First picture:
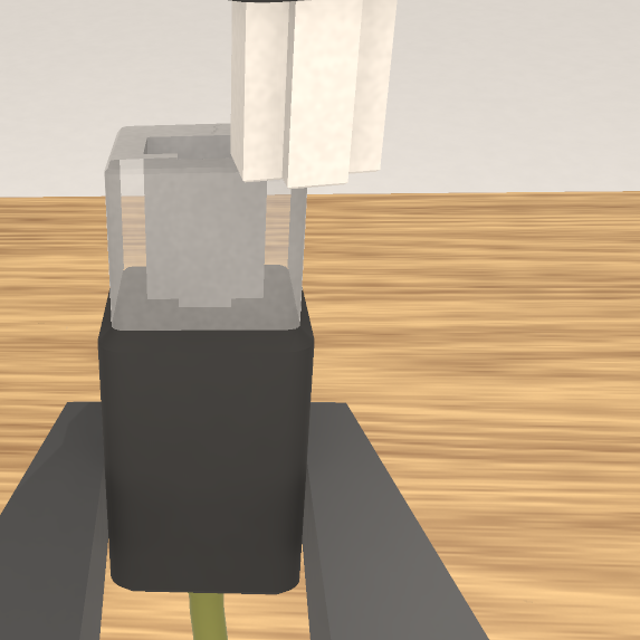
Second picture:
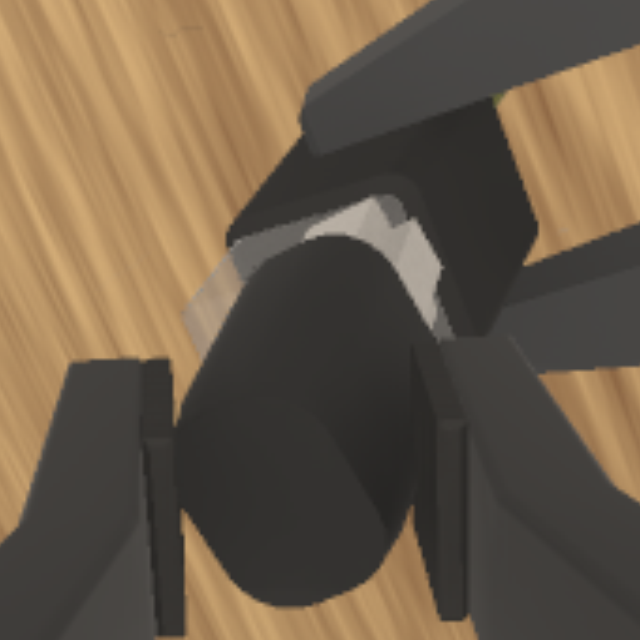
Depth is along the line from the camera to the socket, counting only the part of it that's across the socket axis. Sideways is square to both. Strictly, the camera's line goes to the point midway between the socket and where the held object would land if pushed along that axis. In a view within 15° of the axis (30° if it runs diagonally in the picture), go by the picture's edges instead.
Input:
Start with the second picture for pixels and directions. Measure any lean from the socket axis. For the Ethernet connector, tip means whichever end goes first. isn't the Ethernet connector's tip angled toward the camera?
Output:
no

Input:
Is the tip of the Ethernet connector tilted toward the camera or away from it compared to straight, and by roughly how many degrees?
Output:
Away from the camera, 4.4°

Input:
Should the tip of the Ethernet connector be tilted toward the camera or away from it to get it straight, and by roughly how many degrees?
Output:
Toward the camera, 4.4°

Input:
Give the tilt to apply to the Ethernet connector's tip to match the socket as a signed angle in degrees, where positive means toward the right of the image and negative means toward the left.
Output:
+4.1°

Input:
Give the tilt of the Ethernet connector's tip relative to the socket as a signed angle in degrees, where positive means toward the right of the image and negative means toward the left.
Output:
-4.1°

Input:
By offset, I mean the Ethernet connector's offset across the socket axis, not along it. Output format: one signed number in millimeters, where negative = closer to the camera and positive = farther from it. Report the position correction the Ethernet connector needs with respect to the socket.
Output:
14

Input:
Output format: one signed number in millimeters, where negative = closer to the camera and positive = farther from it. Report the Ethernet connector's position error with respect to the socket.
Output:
-14

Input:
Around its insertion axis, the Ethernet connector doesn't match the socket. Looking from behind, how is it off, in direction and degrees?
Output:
Counter-clockwise by 7.9°
